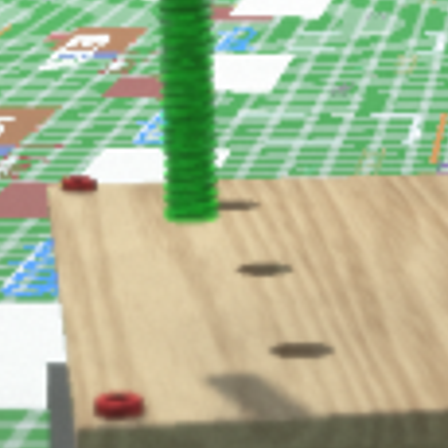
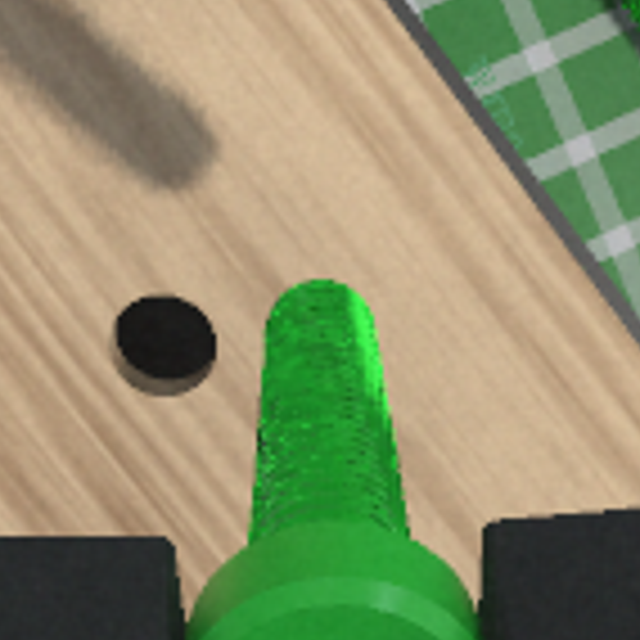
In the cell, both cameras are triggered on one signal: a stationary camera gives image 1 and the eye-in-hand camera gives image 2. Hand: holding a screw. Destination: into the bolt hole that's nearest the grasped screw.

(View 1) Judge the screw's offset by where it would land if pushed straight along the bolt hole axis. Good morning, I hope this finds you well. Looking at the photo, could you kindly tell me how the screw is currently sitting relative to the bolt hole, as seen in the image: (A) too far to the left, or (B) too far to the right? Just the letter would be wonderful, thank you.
A

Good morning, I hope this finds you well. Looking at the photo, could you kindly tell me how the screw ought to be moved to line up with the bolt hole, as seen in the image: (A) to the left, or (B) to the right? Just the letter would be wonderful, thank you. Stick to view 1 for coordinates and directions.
B

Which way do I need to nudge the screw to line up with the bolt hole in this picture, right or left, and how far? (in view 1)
Right, 14.8 mm
